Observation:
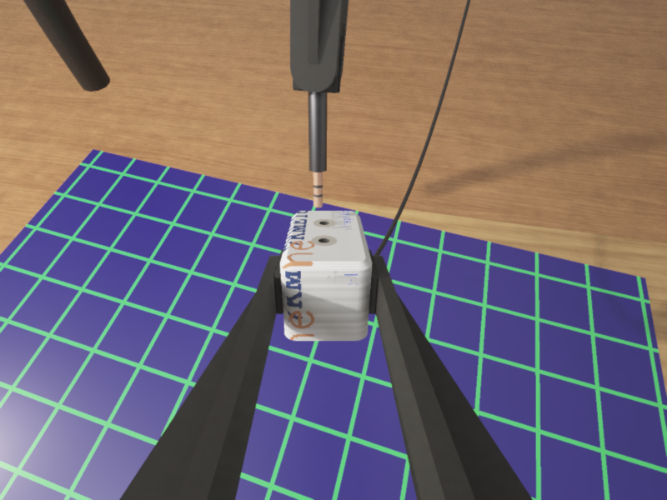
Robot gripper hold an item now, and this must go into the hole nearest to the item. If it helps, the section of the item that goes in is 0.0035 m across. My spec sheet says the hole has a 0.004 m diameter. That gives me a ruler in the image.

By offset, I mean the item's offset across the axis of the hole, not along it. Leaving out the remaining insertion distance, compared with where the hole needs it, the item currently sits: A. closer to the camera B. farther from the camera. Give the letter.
B
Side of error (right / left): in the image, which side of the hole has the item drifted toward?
Left
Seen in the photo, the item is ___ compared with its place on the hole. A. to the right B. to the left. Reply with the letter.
B
